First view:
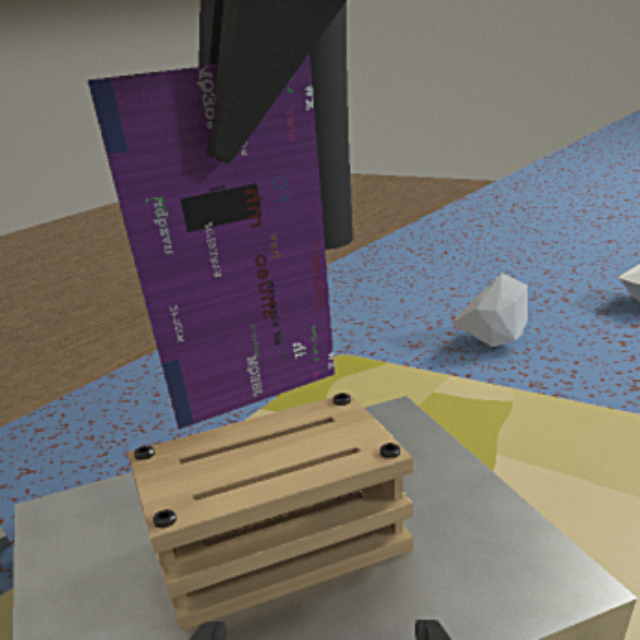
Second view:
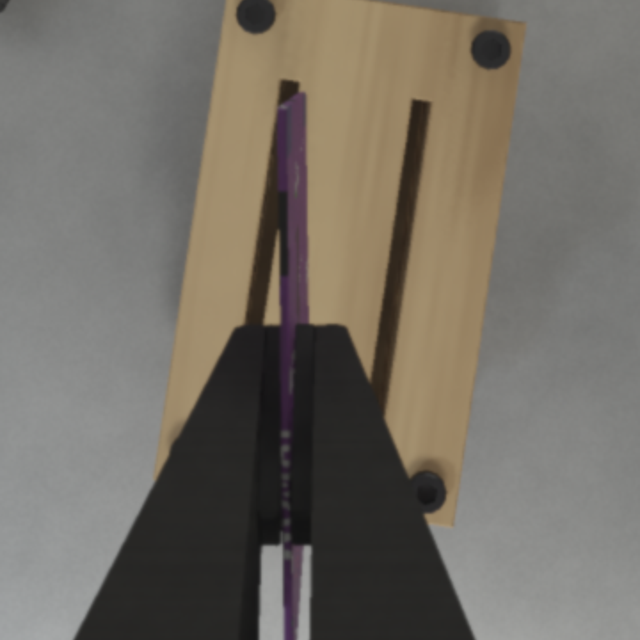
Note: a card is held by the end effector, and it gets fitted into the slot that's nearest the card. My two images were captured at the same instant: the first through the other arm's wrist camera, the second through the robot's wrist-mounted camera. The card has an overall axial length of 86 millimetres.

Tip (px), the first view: [260, 400]
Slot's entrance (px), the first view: [279, 472]
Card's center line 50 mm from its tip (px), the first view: [233, 231]
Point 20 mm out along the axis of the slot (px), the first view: [270, 418]
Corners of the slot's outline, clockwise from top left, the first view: [192, 494], [356, 446], [360, 451], [194, 500]
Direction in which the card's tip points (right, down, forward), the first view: [0.08, 0.80, 0.59]
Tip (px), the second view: [305, 268]
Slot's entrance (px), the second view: [265, 245]
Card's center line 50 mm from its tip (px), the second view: [296, 327]
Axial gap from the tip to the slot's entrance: 23 mm
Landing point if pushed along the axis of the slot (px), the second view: [308, 249]
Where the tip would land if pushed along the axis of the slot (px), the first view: [270, 461]

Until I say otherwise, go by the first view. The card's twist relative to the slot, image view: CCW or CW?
CCW

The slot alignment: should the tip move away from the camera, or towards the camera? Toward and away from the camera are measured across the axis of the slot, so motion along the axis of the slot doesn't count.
Towards

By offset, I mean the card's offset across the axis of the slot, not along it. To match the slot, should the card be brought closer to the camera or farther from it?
Closer

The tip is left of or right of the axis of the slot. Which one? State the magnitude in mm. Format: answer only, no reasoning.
Left, 2 mm

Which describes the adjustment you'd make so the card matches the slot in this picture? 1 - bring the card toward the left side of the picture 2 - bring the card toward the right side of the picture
2
